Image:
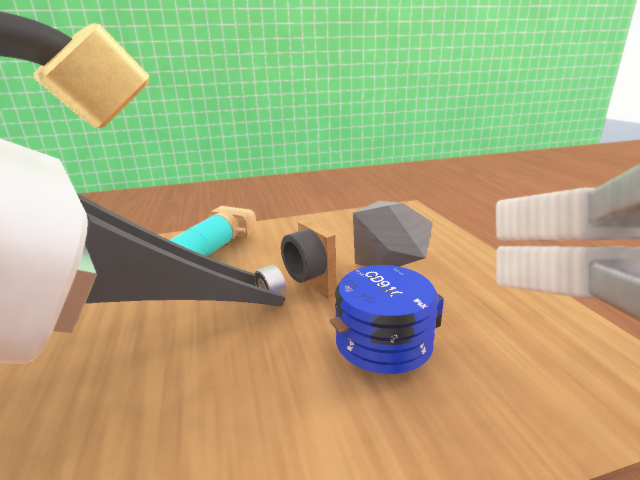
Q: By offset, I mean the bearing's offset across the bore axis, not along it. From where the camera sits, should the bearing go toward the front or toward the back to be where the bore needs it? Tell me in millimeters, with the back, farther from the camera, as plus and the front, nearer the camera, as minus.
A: -6.3 mm
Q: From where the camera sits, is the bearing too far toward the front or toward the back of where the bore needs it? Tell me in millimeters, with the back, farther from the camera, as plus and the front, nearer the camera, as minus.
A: +6.3 mm
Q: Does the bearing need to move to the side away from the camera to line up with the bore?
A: No
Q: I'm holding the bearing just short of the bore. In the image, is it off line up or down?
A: down
